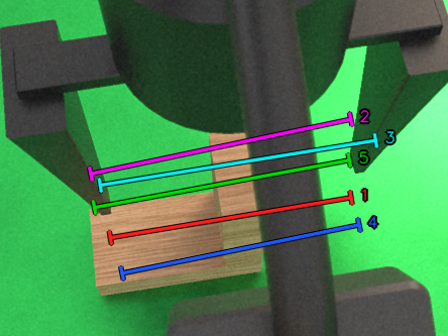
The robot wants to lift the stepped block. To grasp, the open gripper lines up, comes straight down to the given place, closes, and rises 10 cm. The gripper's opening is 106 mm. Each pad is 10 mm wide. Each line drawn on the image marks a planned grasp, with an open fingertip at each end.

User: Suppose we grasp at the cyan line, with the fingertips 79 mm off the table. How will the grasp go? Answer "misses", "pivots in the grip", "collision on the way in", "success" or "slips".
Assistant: misses
